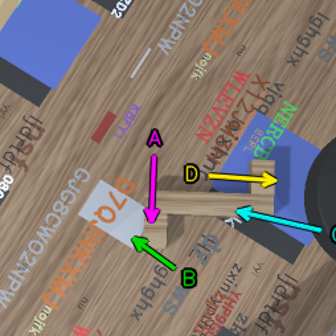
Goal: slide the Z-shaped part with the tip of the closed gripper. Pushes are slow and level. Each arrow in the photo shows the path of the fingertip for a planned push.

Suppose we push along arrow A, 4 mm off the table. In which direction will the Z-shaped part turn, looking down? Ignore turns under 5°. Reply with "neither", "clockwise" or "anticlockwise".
anticlockwise
